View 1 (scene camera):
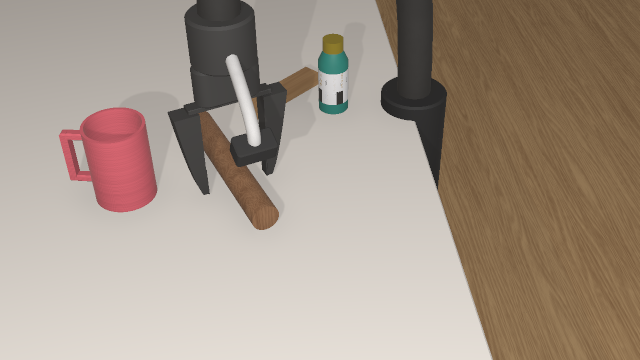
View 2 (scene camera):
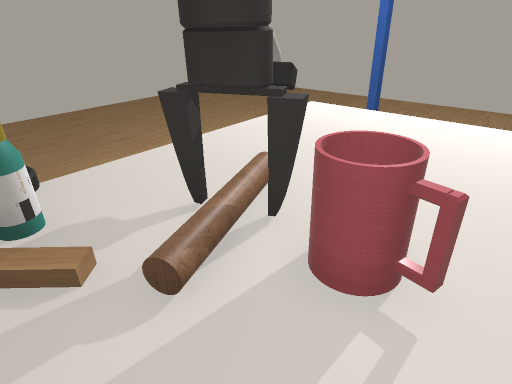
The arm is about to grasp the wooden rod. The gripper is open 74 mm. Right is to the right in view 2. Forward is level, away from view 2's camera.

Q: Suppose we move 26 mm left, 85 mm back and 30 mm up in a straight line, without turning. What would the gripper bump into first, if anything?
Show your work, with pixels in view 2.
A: Path of the gripper's tip: [236, 206] to [194, 228]
Height above the table: 4 mm to 34 mm
Nothing is in the way.
Answer: Nothing
